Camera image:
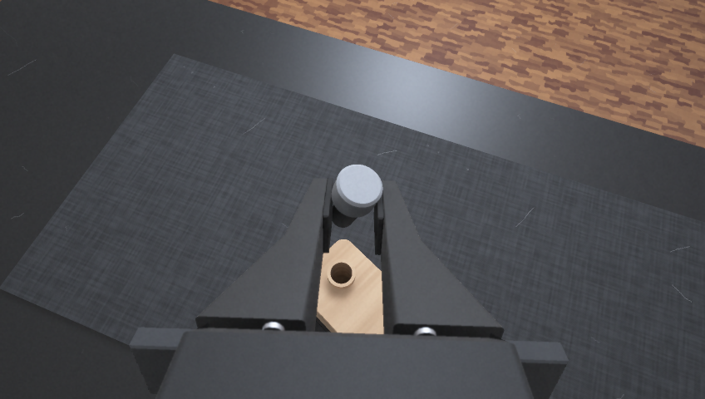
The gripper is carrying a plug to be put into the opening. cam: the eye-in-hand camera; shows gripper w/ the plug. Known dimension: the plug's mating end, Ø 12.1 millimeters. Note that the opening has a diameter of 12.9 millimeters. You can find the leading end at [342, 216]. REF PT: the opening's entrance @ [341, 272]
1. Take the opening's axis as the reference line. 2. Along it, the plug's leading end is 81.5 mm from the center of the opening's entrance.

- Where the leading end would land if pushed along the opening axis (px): [343, 270]
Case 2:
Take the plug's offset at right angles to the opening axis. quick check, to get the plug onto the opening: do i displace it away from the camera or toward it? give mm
toward the camera, 1.6 mm
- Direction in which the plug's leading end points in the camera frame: [-0.23, 0.41, 0.88]
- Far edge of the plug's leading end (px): [341, 206]
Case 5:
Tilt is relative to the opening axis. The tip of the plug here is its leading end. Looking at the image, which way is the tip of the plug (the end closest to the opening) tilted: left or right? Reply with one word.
left
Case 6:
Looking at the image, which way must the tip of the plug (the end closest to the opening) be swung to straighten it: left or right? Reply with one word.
right
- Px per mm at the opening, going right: 1.7
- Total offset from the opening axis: 2.1 mm
